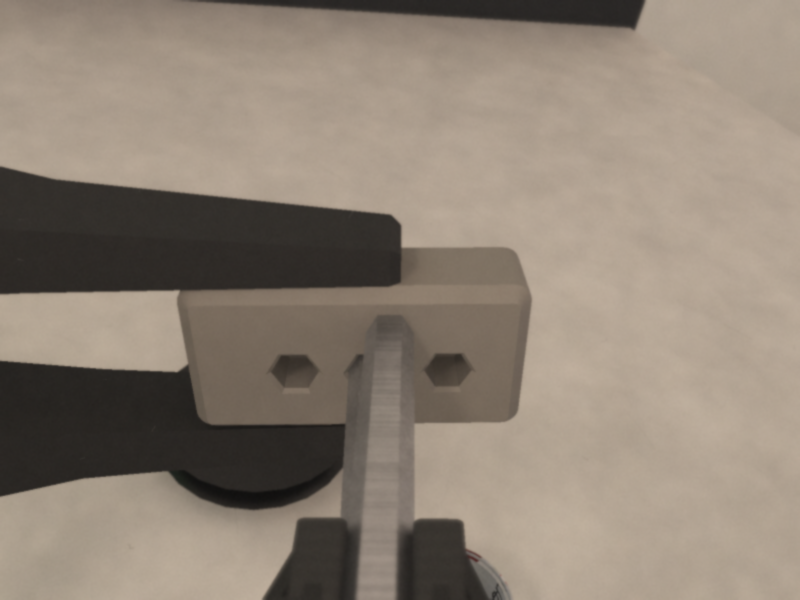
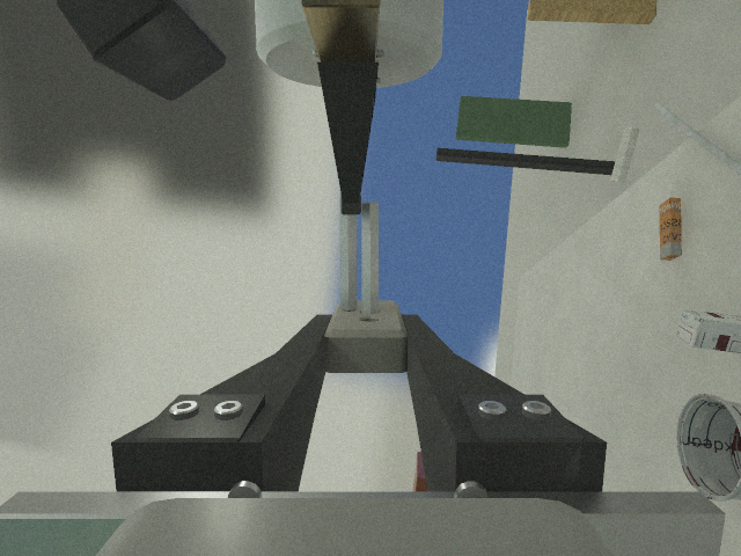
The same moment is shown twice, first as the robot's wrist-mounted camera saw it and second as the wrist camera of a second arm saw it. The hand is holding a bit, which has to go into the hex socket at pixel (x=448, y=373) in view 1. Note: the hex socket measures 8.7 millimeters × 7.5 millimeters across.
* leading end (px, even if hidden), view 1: [390, 330]
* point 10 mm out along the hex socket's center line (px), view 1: [452, 409]
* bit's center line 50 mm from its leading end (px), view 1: [378, 578]
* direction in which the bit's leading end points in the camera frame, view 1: [0.02, -0.53, 0.84]
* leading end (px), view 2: [349, 309]
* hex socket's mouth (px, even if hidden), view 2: [370, 305]
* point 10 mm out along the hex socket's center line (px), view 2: [370, 284]
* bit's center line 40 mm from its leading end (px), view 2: [348, 220]
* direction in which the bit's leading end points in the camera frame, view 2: [0.00, 0.99, 0.17]
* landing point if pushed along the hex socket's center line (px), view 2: [349, 310]
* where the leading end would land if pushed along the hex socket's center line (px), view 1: [390, 329]
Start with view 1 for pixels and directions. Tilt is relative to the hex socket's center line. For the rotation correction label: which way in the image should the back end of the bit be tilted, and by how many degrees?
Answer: Right, 2°
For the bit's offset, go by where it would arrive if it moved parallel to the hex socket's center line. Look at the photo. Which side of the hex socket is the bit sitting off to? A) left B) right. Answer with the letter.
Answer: A
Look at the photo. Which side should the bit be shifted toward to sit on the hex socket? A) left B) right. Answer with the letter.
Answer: B
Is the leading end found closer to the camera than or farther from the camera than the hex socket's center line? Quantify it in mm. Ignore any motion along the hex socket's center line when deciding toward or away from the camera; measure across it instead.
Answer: closer, 10.5 mm
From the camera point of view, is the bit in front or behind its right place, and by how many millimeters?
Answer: In front, 10.5 mm
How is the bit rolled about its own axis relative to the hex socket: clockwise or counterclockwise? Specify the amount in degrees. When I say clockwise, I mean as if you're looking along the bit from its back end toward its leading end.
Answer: 0°
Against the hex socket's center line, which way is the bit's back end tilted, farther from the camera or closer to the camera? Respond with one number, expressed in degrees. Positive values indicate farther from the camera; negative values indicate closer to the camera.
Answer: 0
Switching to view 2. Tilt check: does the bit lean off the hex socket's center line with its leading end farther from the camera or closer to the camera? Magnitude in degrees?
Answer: farther, 2°
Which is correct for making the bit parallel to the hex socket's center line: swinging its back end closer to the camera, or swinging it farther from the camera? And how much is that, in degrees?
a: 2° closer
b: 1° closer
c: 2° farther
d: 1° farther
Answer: c
